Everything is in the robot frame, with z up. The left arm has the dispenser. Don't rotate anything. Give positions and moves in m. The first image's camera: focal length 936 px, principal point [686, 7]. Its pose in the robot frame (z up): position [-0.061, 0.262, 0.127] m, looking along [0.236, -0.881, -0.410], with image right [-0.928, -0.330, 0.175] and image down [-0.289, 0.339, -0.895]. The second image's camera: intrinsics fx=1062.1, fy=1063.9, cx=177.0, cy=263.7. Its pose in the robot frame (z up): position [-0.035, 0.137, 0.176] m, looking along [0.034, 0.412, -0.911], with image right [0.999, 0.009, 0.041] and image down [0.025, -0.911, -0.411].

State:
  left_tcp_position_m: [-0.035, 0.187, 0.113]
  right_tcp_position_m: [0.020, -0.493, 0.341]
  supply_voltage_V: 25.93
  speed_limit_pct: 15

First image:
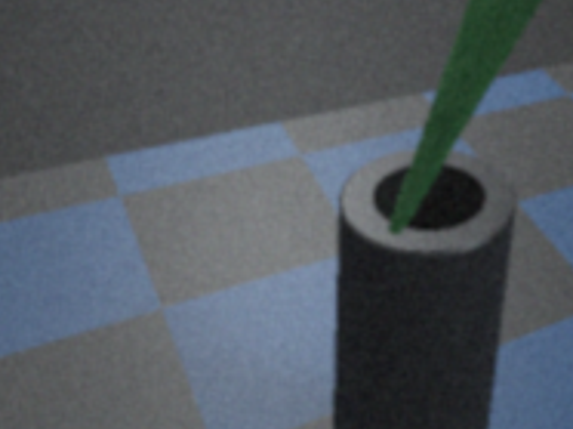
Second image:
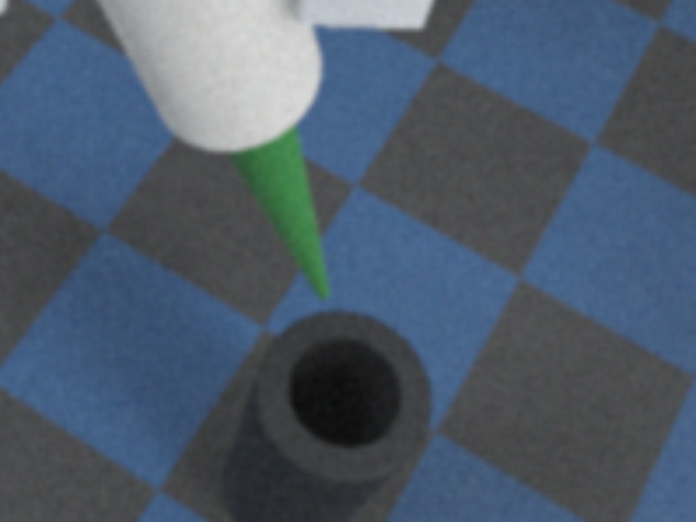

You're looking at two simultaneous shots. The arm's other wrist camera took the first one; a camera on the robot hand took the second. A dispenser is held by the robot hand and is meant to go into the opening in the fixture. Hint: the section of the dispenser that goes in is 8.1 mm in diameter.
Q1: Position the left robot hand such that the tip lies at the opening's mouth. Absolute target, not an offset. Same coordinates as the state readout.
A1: [-0.032, 0.176, 0.109]

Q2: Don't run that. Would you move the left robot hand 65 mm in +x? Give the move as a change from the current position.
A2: [0.065, 0.000, 0.000]

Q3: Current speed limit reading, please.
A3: 15%
